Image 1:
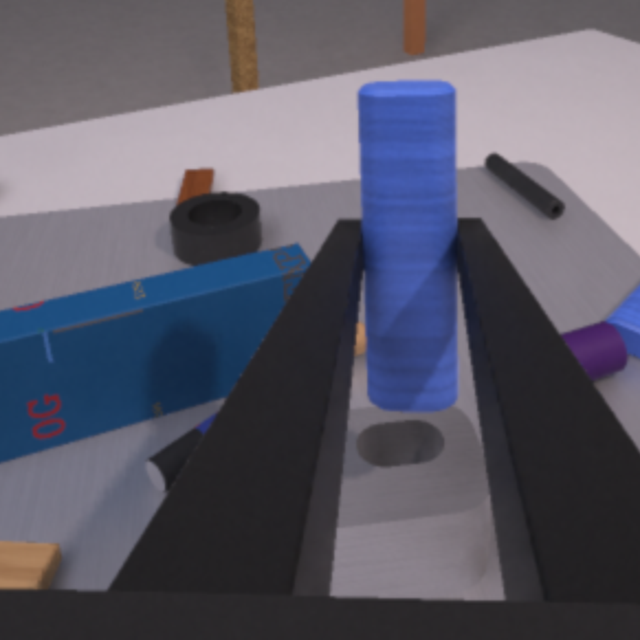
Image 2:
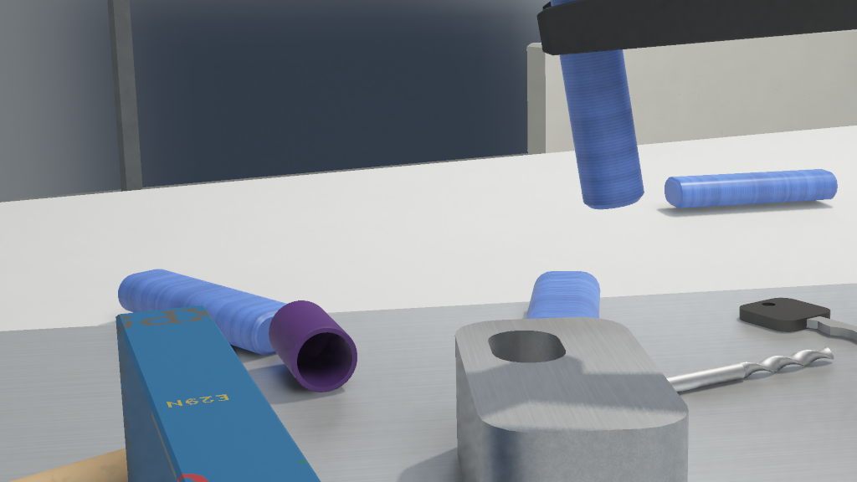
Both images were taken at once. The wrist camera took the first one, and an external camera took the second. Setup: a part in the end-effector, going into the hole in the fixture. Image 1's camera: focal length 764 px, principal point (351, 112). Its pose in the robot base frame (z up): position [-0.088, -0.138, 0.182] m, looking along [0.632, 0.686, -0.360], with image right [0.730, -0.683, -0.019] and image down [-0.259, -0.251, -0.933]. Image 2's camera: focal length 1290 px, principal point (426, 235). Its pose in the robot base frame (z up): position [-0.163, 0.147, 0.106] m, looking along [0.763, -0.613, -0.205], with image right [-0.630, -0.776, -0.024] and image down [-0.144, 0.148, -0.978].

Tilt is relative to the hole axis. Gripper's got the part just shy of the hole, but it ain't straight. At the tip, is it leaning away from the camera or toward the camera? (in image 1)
Toward

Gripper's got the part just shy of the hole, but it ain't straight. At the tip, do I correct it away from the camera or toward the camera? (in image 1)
Away
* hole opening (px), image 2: (526, 345)
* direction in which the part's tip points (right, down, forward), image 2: [0.18, 0.96, 0.21]
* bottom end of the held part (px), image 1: (412, 398)

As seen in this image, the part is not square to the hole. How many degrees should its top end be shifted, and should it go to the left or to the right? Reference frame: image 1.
2 degrees, to the right
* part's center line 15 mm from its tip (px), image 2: (603, 126)
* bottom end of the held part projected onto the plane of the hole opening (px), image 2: (613, 343)
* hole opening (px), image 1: (400, 442)

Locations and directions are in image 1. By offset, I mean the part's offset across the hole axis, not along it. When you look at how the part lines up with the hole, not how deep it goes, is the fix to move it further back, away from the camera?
Yes

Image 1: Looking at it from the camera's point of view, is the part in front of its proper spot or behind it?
front
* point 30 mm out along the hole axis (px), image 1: (400, 349)

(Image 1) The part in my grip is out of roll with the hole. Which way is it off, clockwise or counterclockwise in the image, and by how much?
Clockwise, by 11°.

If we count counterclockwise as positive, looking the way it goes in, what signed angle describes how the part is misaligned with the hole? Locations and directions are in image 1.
-11°
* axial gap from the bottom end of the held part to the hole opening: 30.6 mm
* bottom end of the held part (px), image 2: (614, 198)
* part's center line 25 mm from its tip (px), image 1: (410, 297)
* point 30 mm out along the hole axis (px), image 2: (525, 204)
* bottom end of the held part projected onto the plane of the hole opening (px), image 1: (411, 499)
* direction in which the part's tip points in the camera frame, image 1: [0.03, 0.98, 0.21]
